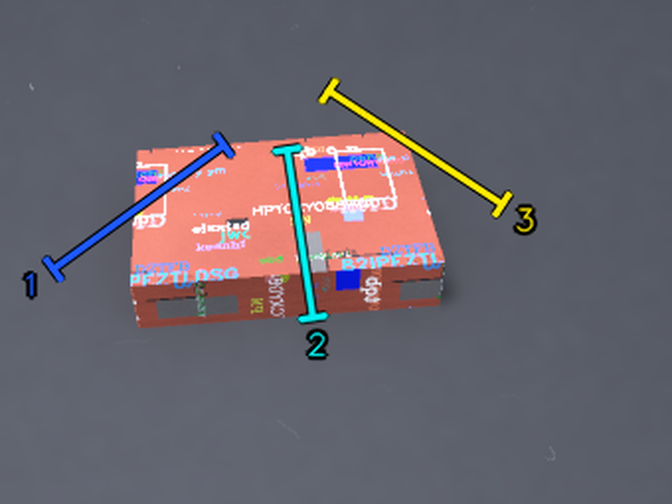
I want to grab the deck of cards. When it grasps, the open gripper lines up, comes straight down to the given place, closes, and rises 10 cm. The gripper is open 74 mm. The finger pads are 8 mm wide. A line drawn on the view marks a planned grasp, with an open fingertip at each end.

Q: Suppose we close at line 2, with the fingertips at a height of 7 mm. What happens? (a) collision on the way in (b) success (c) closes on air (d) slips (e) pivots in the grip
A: b
